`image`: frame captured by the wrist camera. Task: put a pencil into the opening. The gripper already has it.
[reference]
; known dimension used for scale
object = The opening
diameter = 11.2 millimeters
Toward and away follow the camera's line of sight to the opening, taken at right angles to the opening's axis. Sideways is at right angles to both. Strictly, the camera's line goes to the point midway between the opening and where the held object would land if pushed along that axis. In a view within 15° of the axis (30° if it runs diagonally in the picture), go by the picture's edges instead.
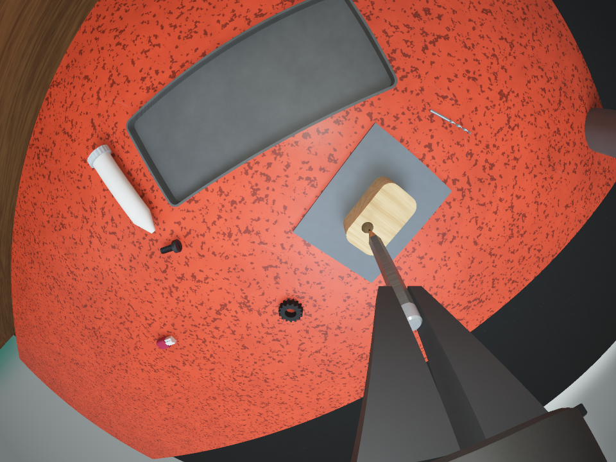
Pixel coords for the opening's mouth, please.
(367, 227)
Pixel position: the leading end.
(369, 229)
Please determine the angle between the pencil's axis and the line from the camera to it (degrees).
24.6
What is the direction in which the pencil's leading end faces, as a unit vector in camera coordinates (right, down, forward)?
[0.02, -0.39, 0.92]
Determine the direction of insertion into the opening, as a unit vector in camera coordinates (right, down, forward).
[0.02, -0.40, 0.92]
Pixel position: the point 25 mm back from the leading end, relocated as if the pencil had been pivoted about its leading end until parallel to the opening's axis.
(374, 241)
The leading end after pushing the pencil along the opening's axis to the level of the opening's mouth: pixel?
(367, 226)
